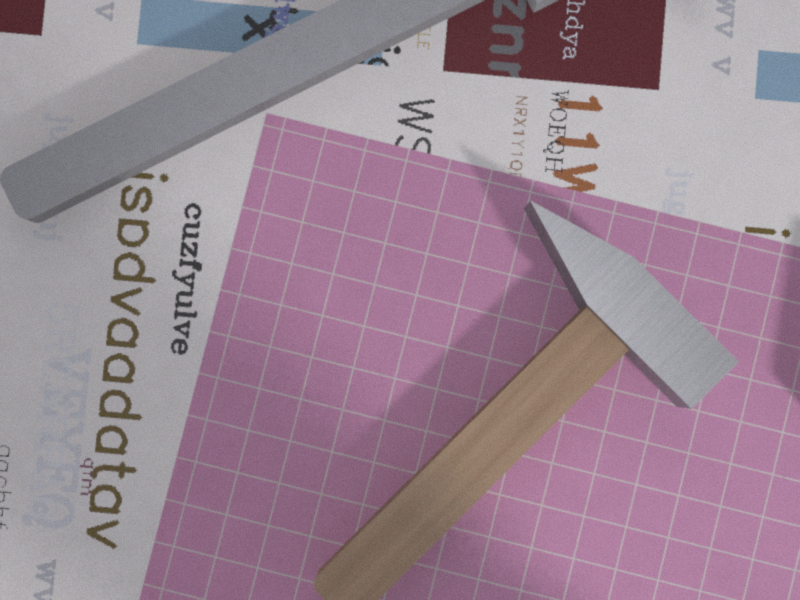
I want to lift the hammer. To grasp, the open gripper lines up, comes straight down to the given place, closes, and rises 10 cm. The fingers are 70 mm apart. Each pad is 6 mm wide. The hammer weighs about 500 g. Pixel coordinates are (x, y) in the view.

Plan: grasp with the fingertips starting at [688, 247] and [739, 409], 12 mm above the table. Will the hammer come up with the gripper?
No.
